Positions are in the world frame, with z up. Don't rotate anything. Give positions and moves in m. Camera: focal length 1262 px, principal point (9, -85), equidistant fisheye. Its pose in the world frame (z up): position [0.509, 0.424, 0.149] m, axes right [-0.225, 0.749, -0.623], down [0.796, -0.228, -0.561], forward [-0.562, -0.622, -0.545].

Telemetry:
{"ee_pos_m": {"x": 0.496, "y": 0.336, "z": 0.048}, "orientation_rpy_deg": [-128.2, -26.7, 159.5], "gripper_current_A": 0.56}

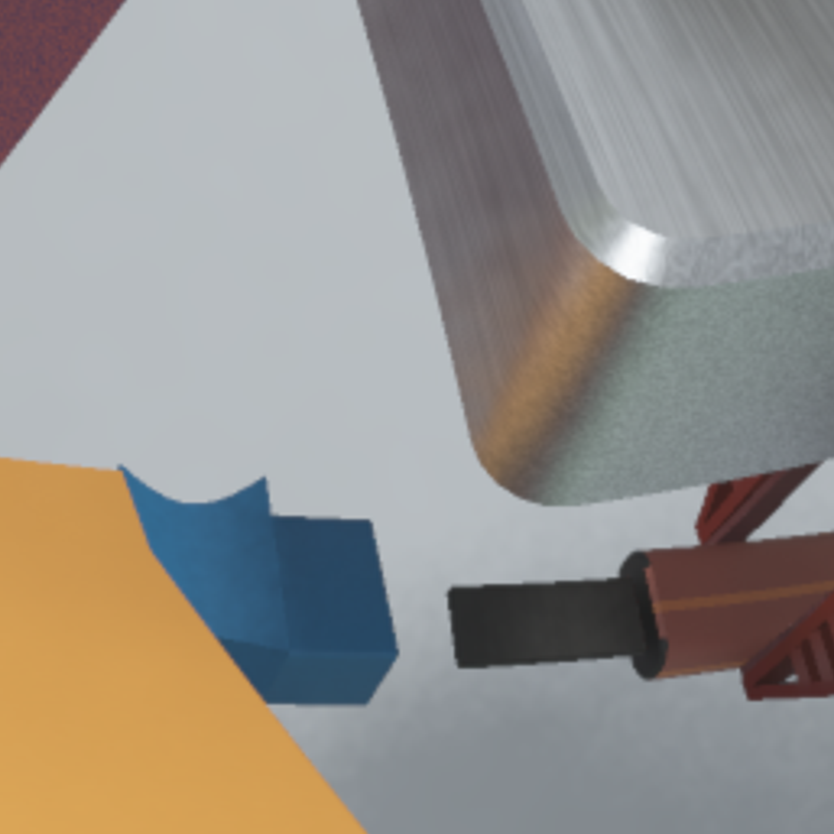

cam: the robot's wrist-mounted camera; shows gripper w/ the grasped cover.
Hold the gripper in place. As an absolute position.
{"x": 0.496, "y": 0.336, "z": 0.048}
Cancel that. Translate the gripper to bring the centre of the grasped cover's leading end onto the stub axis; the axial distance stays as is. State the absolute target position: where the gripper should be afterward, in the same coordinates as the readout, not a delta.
{"x": 0.498, "y": 0.333, "z": 0.044}
